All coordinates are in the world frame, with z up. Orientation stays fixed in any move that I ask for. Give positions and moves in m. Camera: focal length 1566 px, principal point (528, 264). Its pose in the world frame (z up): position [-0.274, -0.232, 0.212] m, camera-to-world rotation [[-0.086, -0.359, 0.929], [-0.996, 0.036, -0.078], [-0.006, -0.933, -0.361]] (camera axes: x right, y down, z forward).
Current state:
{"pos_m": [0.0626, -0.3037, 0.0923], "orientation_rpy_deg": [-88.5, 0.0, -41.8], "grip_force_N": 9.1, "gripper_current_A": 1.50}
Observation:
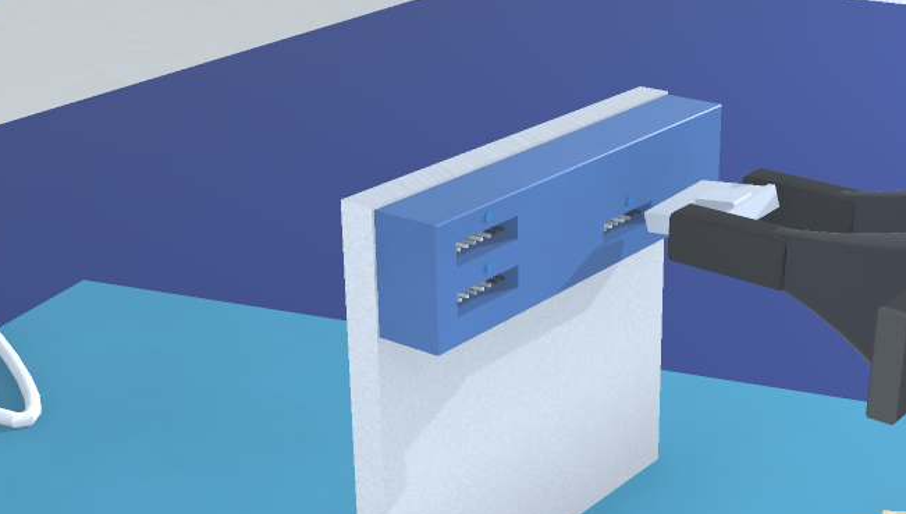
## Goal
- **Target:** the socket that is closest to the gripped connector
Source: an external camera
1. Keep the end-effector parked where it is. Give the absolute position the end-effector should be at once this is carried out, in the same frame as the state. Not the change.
[0.0626, -0.3037, 0.0923]

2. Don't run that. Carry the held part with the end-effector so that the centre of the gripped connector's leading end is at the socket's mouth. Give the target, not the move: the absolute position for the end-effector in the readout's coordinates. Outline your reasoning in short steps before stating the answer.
Now at [0.0626, -0.3037, 0.0923]
Move by [-0.0018, 0.0113, -0.0031]
x: 0.0626 - 0.0018 = 0.0608
y: -0.3037 + 0.0113 = -0.2924
z: 0.0923 - 0.0031 = 0.0892
Answer: [0.0608, -0.2924, 0.0892]
